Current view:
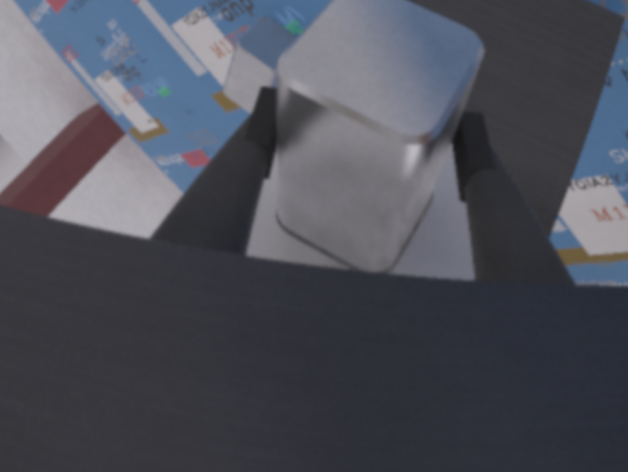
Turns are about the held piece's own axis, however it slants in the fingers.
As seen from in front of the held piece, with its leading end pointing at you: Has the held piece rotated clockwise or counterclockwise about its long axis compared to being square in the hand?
Counterclockwise
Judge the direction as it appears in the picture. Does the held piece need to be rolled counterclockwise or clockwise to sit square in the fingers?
Counterclockwise
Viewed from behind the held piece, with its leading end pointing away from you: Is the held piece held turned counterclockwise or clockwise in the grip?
Clockwise
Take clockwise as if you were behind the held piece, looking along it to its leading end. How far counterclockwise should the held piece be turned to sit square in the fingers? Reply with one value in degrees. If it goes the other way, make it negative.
24
